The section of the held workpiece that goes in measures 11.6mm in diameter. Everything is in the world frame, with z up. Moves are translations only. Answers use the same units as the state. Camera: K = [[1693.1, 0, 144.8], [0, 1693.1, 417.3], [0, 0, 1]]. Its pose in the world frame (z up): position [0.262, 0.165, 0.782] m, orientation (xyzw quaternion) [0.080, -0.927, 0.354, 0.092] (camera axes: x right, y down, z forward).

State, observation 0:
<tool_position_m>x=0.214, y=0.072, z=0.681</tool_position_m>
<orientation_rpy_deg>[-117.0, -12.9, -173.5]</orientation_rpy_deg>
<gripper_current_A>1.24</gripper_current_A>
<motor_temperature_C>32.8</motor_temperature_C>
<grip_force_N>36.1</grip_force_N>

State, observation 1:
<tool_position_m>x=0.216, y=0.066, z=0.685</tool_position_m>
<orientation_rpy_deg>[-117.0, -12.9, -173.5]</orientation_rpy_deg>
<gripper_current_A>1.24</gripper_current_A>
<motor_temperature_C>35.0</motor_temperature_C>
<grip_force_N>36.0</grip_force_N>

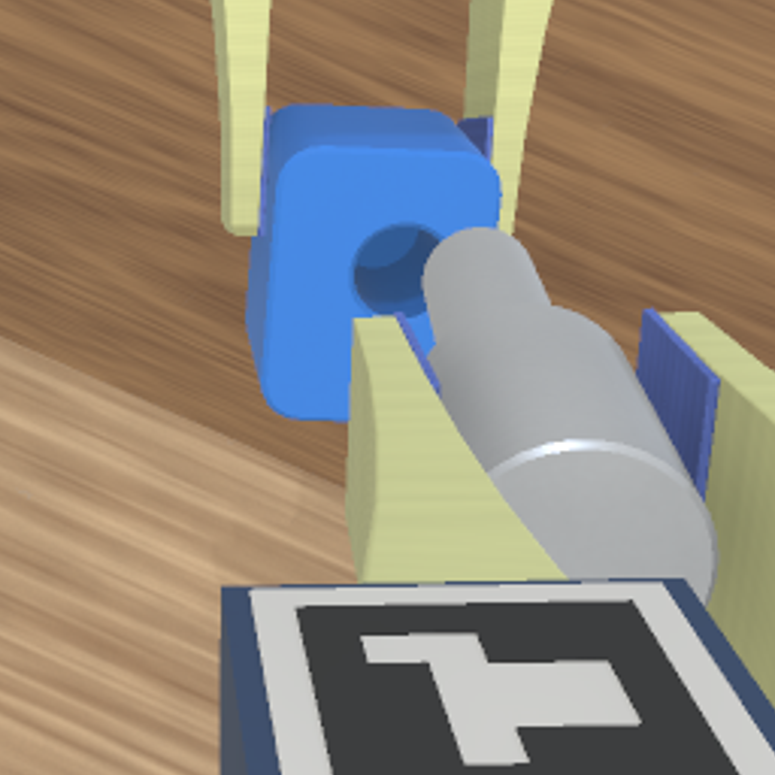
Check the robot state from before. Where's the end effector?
x=0.216, y=0.066, z=0.685

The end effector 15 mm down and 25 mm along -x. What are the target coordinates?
x=0.191, y=0.066, z=0.670
